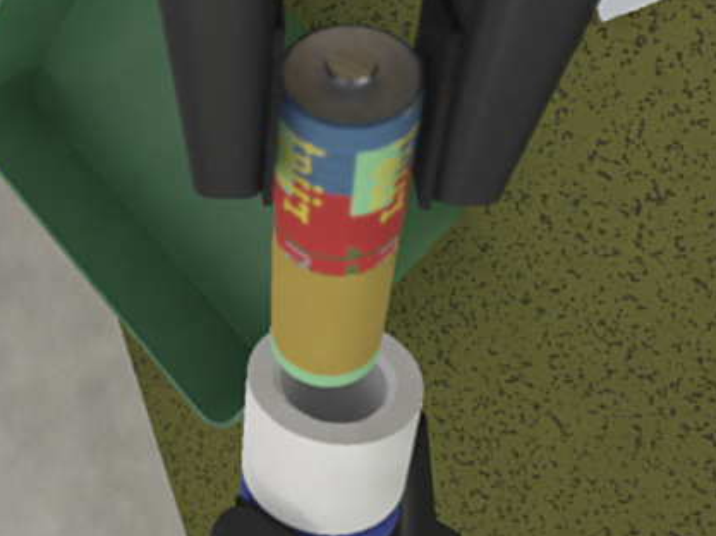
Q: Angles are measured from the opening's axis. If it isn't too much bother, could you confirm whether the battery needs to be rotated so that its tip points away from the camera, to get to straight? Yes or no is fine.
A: No

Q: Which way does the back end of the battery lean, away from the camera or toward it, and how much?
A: Toward the camera, 15 degrees.

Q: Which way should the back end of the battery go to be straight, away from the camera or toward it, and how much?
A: Away from the camera, 15 degrees.

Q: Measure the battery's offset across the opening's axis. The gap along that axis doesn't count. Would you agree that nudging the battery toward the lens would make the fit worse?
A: Yes

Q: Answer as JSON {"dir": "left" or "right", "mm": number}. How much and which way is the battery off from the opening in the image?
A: {"dir": "left", "mm": 1.9}
